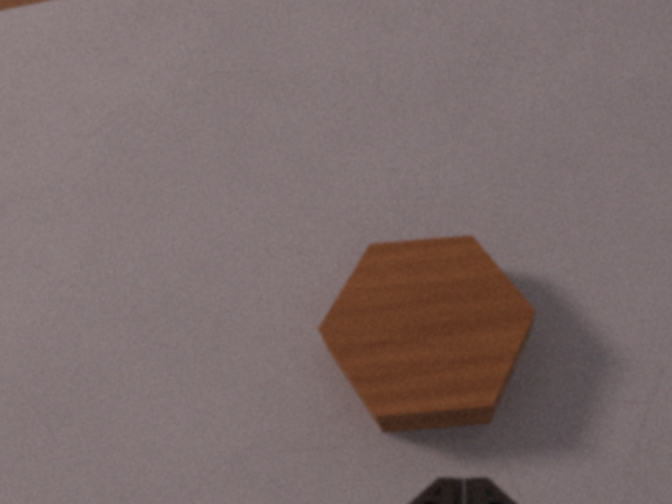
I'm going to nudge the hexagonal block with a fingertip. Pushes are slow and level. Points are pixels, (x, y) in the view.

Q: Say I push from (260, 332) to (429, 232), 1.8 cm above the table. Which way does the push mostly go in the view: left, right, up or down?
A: right

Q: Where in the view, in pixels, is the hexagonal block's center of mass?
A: (428, 331)

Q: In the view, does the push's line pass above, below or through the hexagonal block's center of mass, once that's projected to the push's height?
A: Above it

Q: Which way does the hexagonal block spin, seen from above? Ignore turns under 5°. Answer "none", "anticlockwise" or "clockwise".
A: clockwise
